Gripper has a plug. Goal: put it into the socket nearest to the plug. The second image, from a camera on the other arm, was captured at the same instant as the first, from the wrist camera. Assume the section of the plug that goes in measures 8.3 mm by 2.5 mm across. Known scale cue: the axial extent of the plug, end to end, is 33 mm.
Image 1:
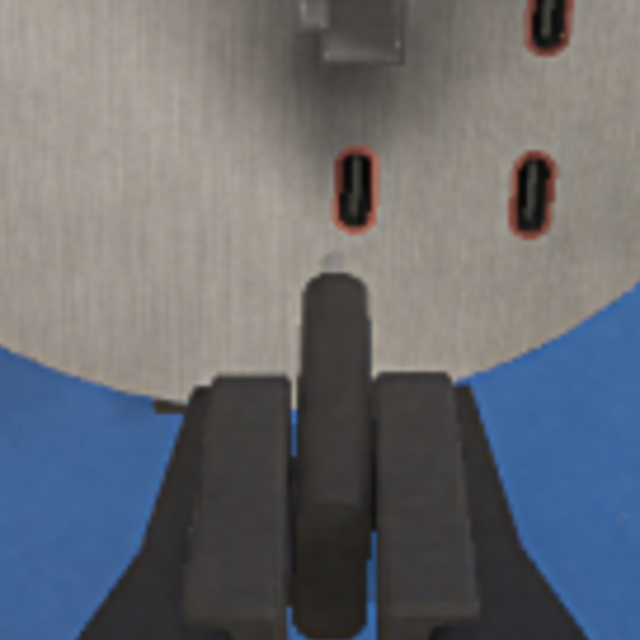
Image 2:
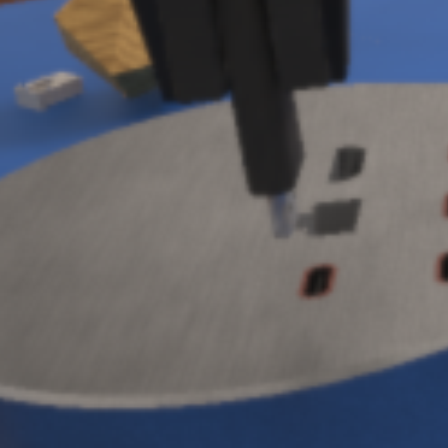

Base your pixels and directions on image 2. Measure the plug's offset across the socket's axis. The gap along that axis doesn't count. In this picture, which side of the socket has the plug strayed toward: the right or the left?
It has strayed toward the left.

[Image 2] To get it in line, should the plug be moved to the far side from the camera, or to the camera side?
To the far side from the camera, 3.7 mm.
